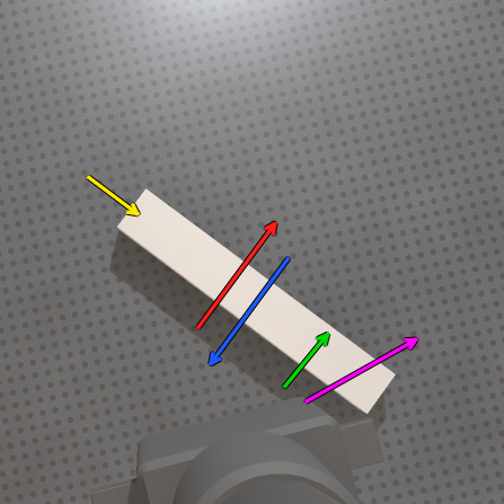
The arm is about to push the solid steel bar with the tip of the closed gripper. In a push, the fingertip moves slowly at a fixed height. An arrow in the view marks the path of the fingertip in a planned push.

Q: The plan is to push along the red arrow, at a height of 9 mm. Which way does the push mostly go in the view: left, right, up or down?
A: up

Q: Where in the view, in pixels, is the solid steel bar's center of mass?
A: (252, 299)

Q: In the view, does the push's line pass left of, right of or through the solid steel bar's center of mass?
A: Left of it

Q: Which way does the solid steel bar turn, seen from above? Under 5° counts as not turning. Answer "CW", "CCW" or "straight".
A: CW
